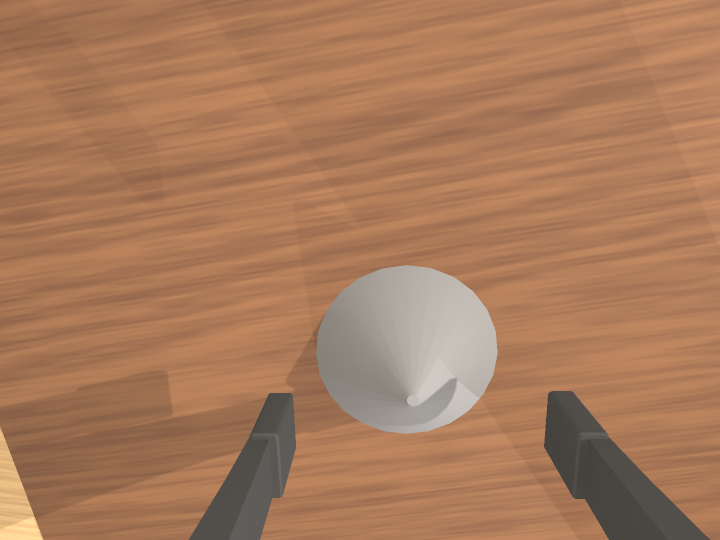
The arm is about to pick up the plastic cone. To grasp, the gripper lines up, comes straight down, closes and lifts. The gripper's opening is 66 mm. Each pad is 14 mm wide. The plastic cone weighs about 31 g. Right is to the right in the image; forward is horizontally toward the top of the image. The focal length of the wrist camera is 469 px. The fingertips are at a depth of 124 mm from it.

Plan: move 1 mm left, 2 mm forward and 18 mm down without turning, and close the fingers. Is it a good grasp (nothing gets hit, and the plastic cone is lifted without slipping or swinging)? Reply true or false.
false
